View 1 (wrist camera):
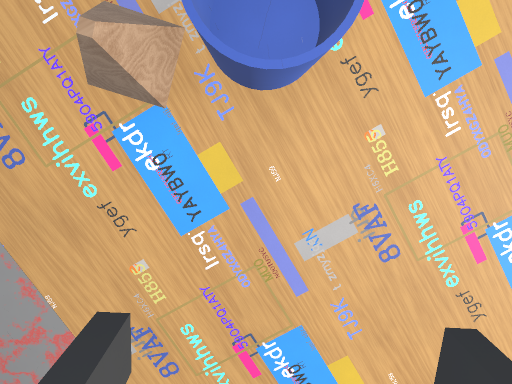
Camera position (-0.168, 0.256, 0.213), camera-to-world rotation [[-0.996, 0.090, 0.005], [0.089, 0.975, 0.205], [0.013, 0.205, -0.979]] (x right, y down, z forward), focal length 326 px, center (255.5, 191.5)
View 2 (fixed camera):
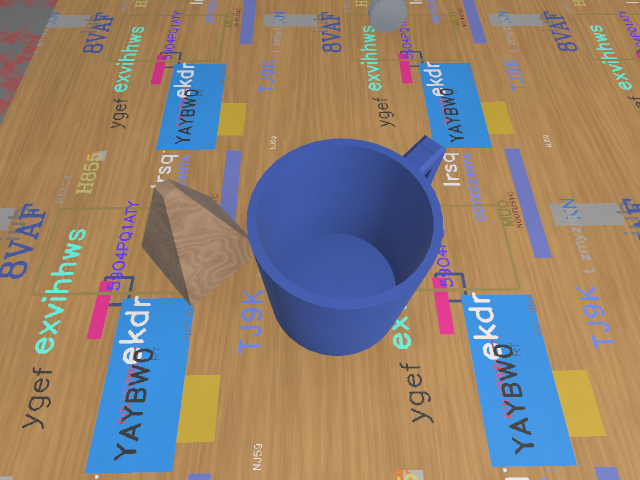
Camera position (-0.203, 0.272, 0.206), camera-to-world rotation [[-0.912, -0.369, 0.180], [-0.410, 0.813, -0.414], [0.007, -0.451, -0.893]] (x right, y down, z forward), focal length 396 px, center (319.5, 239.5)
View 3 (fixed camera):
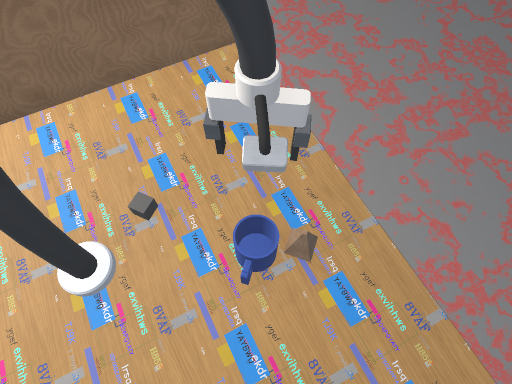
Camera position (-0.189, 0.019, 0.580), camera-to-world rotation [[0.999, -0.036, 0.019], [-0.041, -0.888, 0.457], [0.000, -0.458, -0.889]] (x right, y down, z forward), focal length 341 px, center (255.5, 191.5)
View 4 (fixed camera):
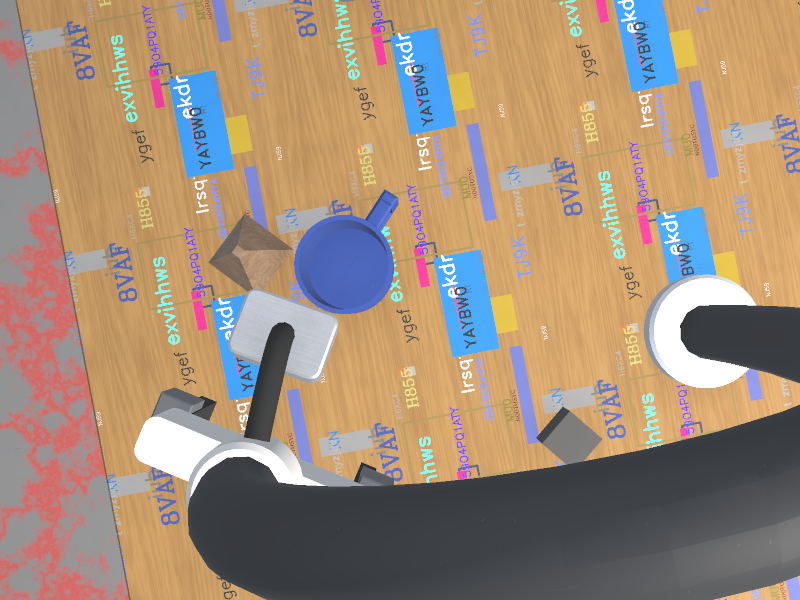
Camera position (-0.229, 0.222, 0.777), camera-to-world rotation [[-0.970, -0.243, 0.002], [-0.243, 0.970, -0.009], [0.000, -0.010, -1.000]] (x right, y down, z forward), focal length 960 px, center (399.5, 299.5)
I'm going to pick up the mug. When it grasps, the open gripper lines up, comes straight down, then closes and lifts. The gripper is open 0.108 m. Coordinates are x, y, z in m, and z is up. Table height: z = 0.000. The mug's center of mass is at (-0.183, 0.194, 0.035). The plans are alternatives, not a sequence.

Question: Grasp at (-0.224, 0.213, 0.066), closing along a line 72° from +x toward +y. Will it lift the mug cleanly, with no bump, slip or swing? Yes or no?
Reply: No

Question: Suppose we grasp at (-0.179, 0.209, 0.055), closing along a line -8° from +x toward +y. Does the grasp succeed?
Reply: Yes

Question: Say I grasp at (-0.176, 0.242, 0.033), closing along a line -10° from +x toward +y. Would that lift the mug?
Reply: No.
